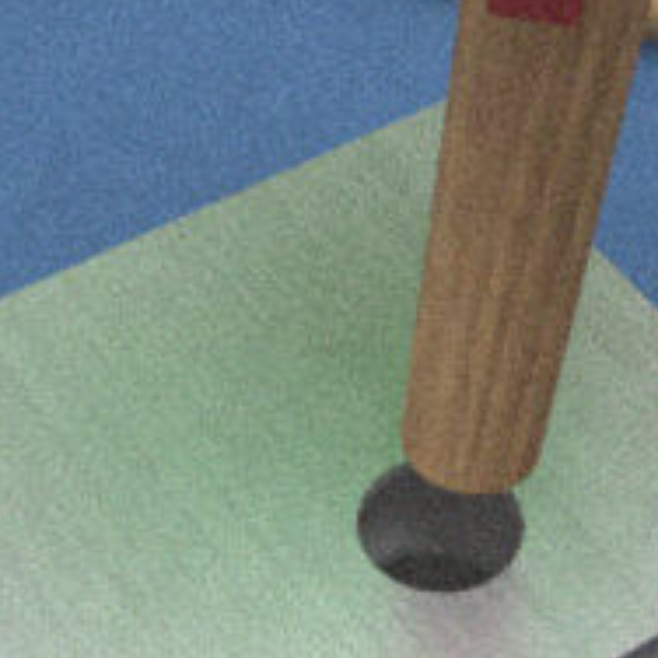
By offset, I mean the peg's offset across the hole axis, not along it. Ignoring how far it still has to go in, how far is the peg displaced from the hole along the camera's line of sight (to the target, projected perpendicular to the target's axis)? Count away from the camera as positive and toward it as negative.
+1.5 mm
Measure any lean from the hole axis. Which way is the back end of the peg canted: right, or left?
It's canted right.
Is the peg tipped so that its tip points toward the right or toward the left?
Its tip points toward the left.
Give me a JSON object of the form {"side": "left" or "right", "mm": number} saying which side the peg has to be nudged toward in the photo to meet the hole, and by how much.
{"side": "left", "mm": 2.8}
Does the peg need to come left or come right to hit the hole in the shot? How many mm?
Left, 2.8 mm
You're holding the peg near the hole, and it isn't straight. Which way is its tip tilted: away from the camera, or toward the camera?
toward
